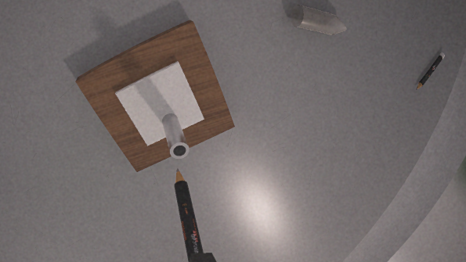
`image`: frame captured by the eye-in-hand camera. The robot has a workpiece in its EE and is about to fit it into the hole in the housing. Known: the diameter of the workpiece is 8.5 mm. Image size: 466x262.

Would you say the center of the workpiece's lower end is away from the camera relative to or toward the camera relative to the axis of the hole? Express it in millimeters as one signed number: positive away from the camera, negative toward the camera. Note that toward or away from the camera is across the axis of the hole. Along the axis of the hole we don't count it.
1

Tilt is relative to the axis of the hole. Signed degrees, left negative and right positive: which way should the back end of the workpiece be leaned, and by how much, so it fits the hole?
+3°

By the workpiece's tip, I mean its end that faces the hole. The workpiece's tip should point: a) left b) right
a

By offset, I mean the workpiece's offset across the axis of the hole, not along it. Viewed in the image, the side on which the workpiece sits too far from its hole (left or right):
Left

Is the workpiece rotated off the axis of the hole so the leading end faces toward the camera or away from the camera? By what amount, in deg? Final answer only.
7 deg toward

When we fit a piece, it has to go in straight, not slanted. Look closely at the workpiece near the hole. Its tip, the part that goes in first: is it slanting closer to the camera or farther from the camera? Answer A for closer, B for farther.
A
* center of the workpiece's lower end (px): [177, 168]
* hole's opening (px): [179, 150]
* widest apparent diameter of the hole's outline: 13 px
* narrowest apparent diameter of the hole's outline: 11 px
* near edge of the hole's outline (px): [178, 145]
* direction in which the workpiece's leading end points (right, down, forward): [-0.13, -0.63, 0.76]
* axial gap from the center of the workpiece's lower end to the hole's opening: 18 mm
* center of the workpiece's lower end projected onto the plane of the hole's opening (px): [173, 153]
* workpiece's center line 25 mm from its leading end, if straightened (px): [184, 194]
